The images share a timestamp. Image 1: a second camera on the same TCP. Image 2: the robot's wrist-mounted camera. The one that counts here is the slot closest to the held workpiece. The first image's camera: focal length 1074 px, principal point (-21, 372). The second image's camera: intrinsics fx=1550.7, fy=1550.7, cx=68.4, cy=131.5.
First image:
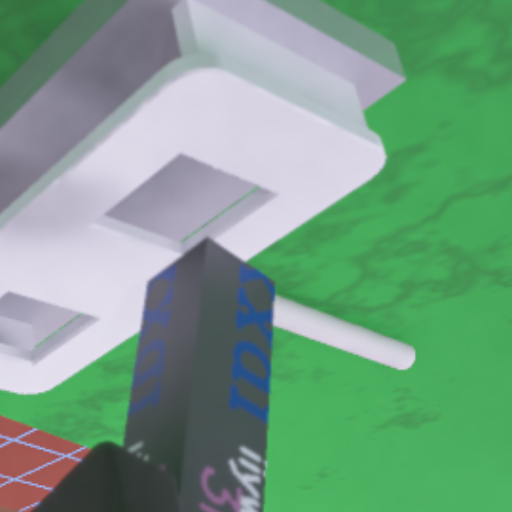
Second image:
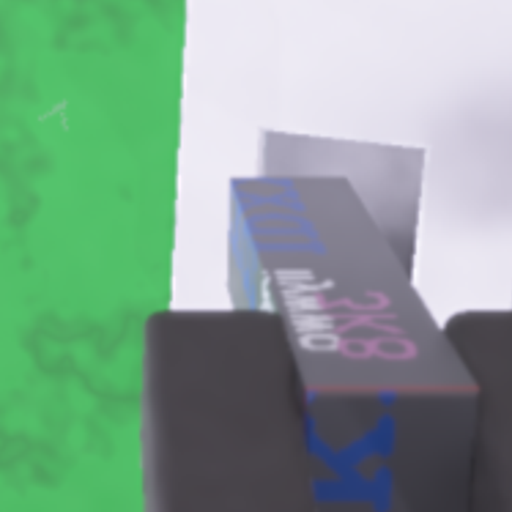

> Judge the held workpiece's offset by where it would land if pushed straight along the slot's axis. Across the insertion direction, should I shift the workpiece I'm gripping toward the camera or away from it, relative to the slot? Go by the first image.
I should shift it toward the camera.
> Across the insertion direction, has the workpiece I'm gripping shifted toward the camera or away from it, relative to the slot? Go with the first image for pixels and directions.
It has shifted away from the camera.
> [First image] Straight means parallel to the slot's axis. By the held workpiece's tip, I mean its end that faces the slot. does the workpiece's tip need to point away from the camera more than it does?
no
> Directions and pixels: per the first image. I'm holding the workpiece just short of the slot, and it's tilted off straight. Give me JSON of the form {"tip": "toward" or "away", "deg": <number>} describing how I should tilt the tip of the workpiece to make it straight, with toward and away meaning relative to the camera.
{"tip": "toward", "deg": 15}
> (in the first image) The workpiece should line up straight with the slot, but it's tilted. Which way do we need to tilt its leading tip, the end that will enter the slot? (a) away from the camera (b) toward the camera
b
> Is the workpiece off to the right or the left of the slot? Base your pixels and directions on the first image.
It's off to the right.
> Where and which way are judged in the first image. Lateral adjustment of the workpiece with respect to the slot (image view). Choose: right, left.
Left
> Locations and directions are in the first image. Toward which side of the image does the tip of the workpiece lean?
Right
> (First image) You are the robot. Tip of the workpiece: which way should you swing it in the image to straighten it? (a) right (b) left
b
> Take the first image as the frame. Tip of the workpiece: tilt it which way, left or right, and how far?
12° to the left
